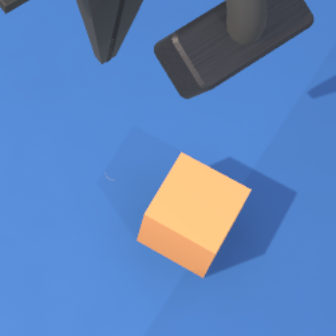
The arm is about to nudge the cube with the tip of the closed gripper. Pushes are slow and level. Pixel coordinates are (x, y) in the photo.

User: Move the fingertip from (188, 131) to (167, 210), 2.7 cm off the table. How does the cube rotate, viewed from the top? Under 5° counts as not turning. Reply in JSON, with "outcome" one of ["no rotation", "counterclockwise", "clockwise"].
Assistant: {"outcome": "counterclockwise"}

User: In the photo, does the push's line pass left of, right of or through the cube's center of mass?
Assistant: Left of it

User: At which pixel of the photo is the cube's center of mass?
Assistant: (192, 215)

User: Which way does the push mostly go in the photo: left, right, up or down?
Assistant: down
